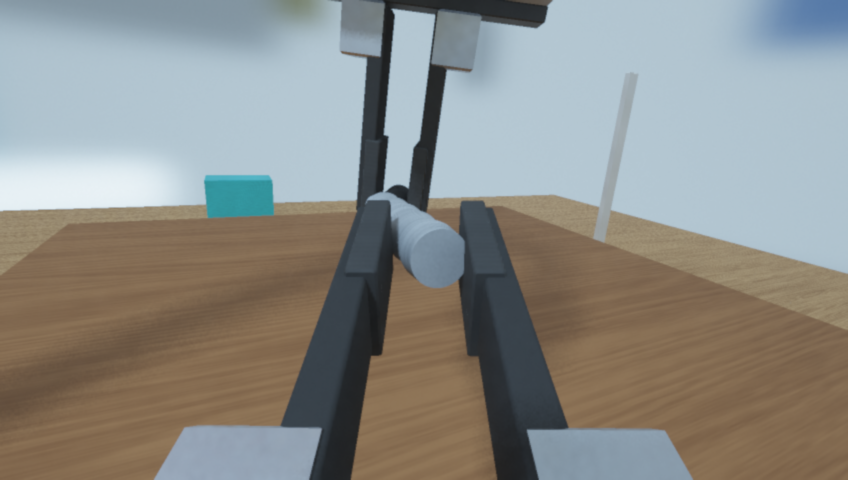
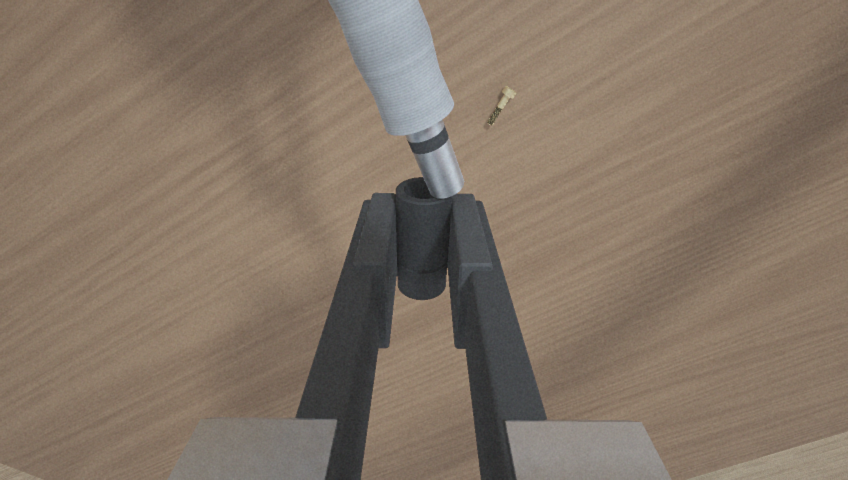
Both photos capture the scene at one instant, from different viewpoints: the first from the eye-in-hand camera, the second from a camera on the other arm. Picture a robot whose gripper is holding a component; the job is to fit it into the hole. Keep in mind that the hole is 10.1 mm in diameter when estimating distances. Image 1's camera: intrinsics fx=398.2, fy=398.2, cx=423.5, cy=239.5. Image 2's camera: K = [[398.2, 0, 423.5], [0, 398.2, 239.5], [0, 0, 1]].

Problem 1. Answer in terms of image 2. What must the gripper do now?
Tilt the component's tail end 21 degrees right and 7 degrees to the far side, pivoting on its tip. Shift the component 5.8 mm left and 1.9 mm to the far side. Then guide it straight in.

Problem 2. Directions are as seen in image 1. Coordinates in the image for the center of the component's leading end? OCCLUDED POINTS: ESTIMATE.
x=375, y=204

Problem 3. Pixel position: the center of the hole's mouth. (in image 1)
x=388, y=210

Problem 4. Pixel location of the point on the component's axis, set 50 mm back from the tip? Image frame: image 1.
x=402, y=227

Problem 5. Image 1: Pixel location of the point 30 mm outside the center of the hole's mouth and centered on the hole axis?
x=373, y=227

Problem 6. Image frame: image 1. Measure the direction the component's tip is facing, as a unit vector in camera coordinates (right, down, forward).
[-0.29, -0.23, 0.93]

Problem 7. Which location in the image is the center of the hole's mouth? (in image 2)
x=424, y=189

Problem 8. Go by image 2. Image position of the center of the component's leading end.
x=447, y=187

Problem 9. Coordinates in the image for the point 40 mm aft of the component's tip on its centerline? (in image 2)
x=379, y=15

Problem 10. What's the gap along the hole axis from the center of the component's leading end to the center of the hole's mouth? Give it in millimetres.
1.7 mm

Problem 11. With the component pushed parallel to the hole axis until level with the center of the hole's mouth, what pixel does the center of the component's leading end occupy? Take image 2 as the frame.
x=447, y=193

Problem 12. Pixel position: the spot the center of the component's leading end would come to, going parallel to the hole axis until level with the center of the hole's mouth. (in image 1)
x=376, y=204

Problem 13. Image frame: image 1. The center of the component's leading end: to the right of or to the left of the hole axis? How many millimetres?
Left, 5.4 mm

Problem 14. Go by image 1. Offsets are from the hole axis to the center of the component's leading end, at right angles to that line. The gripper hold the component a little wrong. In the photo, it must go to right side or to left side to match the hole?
Right side
